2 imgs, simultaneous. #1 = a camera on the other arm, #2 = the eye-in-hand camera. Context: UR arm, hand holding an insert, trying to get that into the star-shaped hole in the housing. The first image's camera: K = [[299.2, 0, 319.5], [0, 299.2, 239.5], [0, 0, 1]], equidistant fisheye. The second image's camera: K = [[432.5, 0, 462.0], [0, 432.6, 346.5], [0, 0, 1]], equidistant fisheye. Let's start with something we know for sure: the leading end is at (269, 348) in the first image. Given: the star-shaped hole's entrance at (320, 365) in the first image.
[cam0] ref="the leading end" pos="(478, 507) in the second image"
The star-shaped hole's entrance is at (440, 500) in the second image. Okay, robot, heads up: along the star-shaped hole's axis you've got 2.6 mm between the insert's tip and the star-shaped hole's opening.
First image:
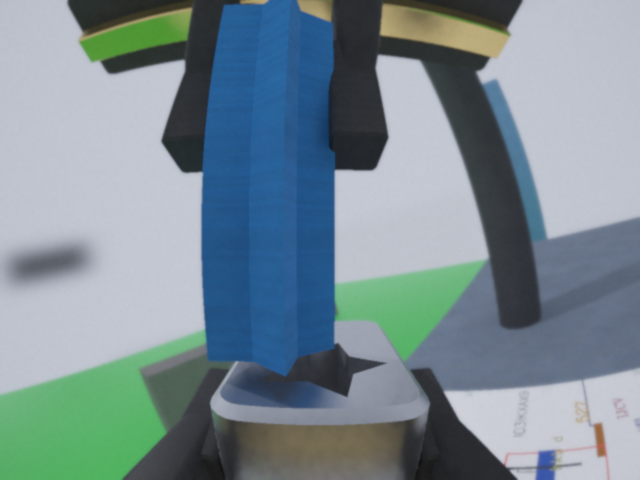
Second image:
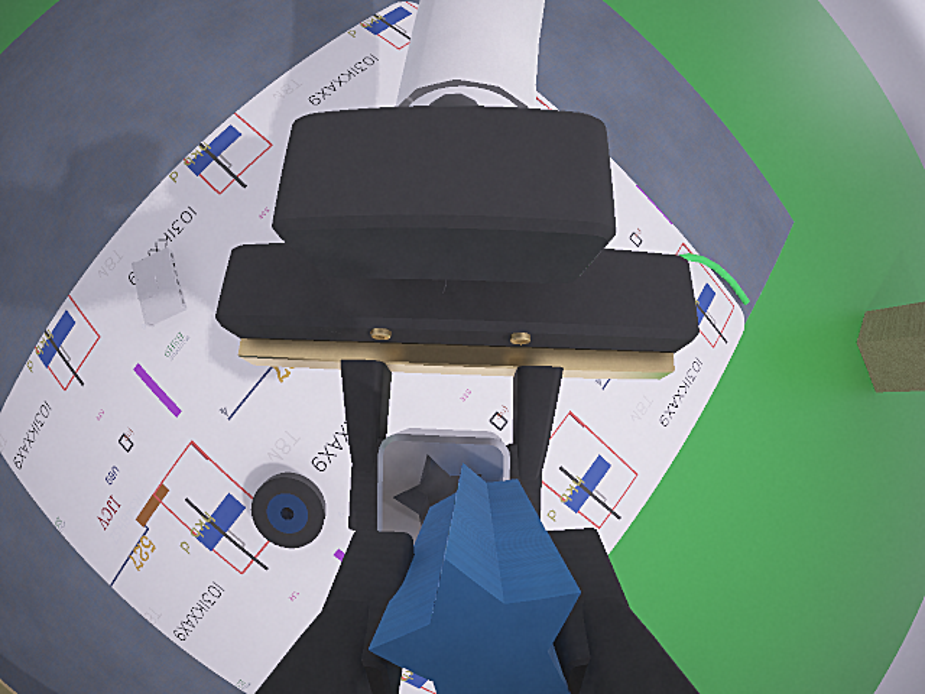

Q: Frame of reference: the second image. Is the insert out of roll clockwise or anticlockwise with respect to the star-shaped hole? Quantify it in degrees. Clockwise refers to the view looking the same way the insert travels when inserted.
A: 3 deg anticlockwise
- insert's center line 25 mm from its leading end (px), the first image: (267, 192)
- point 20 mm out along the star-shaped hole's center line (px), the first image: (321, 241)
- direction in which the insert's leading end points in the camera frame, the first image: [0.00, 1.00, 0.02]
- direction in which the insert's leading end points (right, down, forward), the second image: [0.03, 0.12, 0.99]
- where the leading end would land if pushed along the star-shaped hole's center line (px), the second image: (478, 504)
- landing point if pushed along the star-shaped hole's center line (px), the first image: (270, 362)
